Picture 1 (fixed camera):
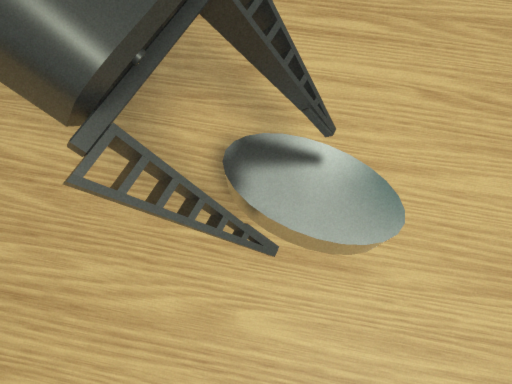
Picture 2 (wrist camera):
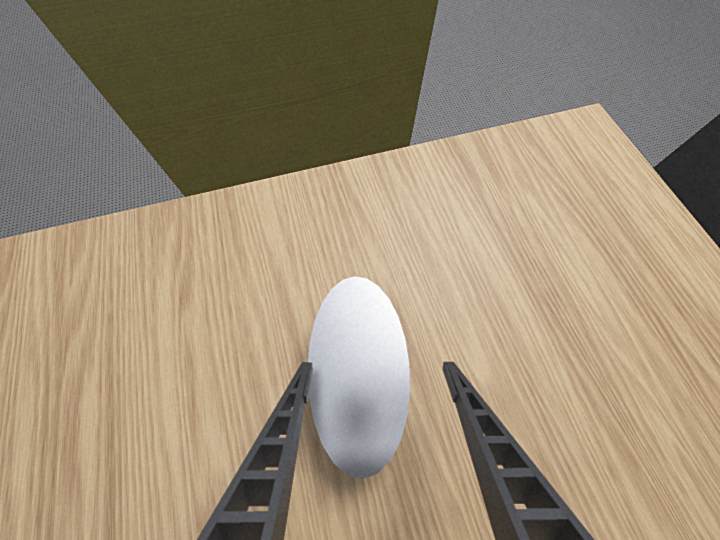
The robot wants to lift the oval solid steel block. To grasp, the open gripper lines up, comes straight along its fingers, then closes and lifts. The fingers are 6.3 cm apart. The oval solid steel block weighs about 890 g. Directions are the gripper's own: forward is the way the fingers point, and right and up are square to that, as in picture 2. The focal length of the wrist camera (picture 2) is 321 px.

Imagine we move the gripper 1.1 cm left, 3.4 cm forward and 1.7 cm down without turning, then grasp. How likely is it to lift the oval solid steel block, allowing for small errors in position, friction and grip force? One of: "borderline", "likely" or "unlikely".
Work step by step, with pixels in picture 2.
Open fingertips: (302, 347) and (407, 346)
Their height above the table: 0.7 cm
Way in: clear.
The fingers overlap it by 3.5 cm from their tips.
Width at the pads: 5.3 cm
Once gripped, the pads press on it head-on.
Weight: about 890 g
Center of mass: (358, 368)
The pads can hold that.
Answer: likely

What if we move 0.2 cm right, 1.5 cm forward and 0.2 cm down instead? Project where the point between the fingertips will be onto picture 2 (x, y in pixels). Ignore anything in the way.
(380, 348)
